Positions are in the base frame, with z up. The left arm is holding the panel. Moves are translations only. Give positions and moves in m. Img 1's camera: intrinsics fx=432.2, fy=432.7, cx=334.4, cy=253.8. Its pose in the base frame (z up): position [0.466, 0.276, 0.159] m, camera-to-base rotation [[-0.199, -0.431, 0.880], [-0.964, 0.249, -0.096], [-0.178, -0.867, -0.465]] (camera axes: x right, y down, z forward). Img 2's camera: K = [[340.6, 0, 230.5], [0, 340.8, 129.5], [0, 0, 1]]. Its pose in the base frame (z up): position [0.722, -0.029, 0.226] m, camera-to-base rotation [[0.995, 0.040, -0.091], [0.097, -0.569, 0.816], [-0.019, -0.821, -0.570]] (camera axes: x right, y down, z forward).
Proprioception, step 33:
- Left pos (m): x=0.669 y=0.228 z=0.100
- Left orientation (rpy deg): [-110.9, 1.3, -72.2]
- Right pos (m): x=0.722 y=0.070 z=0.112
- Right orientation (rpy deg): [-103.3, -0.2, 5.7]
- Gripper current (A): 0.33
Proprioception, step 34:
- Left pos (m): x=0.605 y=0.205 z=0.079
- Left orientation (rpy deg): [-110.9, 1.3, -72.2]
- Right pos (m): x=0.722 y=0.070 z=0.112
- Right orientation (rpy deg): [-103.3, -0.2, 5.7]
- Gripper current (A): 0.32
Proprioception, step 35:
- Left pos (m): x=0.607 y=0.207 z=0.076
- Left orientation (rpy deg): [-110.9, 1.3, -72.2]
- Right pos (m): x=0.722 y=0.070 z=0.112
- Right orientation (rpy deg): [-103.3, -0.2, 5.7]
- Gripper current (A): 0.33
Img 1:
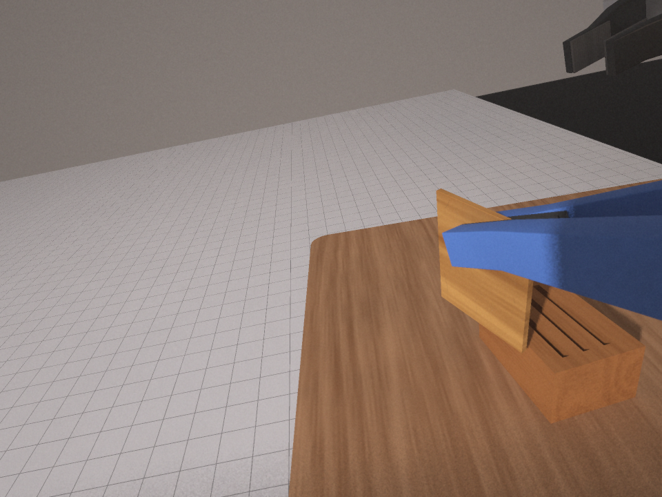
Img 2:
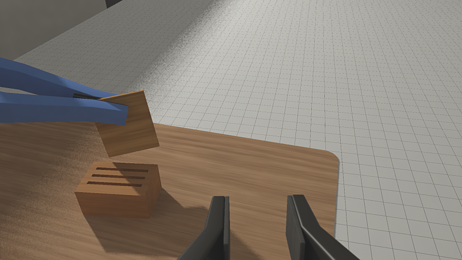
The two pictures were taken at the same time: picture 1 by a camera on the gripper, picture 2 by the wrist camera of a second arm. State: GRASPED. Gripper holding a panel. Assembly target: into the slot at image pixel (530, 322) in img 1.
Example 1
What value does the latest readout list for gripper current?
0.33 A

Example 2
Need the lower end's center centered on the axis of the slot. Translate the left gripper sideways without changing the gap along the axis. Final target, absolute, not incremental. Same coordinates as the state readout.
x=0.602 y=0.186 z=0.076
